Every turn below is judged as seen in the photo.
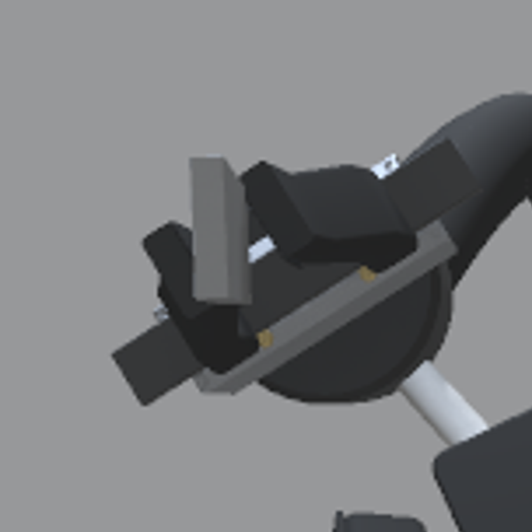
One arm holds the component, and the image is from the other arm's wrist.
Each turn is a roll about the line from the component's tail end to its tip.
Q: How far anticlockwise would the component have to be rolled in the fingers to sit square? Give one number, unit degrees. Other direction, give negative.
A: 30
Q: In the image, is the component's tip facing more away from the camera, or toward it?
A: toward
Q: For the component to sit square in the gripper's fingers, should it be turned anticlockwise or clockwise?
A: anticlockwise
